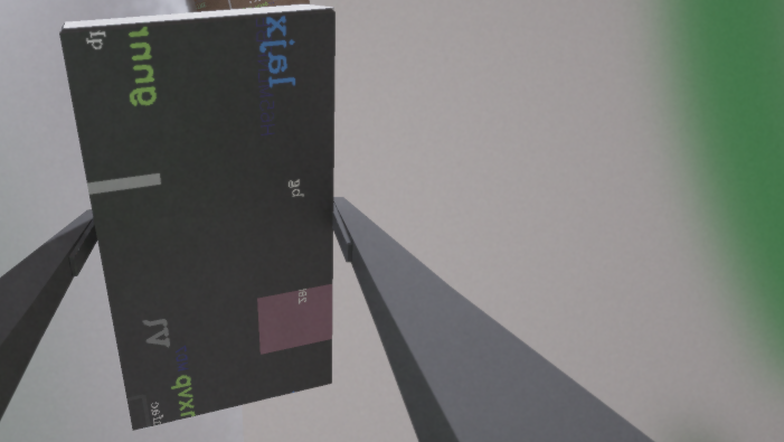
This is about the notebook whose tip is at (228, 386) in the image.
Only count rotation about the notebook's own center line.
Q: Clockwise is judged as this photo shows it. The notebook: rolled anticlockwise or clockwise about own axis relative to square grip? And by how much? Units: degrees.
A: 14° anticlockwise
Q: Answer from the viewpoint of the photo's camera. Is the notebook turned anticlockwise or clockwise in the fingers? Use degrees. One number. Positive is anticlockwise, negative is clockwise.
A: +14
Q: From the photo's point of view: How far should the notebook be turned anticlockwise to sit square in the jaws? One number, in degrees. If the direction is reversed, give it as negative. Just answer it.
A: -14
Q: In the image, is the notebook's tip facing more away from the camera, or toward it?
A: away
